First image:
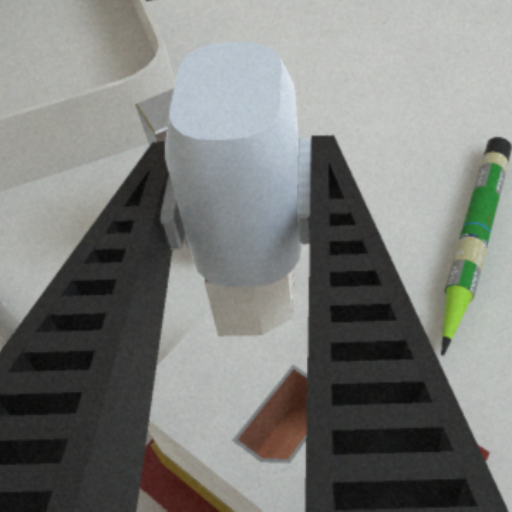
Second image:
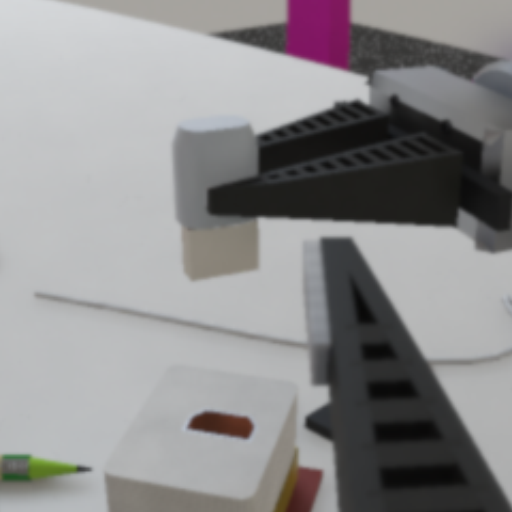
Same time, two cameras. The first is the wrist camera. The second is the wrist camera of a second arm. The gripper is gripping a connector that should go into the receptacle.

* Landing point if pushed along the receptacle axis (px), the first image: (289,414)
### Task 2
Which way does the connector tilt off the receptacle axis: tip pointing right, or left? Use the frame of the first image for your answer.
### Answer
Left
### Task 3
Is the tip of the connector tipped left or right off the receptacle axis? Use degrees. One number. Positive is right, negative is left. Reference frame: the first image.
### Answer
-2.2
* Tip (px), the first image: (258,283)
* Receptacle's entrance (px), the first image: (286,417)
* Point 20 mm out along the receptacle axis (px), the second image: (221,377)
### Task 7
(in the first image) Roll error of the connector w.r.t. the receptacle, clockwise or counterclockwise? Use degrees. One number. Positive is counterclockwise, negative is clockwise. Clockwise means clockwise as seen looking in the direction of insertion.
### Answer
+36.7
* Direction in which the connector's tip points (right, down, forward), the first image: [0.01, 0.68, 0.73]
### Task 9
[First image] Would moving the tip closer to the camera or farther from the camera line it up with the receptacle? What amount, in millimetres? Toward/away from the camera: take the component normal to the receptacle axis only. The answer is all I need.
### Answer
Closer, 1 mm
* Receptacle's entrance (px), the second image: (222,423)
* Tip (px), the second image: (218,268)
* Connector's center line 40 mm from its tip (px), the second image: (214,151)
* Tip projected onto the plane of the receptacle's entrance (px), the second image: (219,423)
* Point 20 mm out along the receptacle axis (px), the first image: (278,383)
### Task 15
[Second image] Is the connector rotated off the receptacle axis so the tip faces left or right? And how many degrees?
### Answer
Right, 1.4 deg
